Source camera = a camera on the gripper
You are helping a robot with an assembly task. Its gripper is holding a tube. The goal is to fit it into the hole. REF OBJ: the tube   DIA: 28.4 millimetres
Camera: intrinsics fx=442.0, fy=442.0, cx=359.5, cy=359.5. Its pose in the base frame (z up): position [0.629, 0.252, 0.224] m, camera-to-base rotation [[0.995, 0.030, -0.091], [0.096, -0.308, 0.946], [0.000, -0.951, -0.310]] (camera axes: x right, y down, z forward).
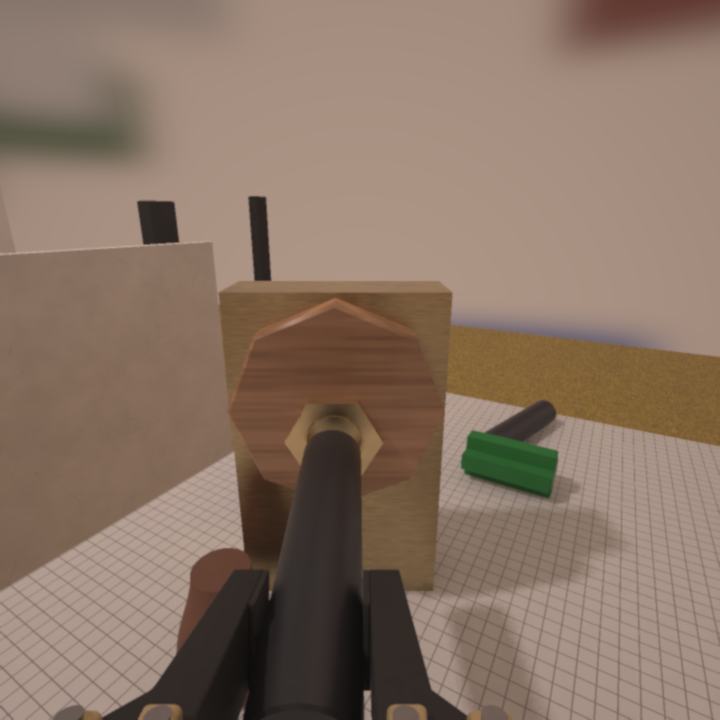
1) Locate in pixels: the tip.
[332, 455]
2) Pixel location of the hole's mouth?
[333, 443]
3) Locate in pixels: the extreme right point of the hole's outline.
[361, 446]
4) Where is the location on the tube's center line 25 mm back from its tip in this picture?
[329, 484]
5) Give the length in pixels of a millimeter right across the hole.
1.9
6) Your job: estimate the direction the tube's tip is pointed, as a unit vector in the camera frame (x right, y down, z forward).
[0.00, -0.31, 0.95]
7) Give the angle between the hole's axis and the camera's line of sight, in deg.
29
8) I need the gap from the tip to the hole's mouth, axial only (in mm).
13.0
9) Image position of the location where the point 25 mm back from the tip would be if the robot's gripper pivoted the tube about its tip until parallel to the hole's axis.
[329, 484]
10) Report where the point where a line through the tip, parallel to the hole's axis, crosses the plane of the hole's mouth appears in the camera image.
[333, 442]
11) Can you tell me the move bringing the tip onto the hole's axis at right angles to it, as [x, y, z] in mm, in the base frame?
[0.0, 0.0, -0.2]
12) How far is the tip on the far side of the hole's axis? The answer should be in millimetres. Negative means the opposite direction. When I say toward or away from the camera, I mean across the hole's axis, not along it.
-0.2
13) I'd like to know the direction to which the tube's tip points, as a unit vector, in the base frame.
[-0.10, 1.00, 0.00]
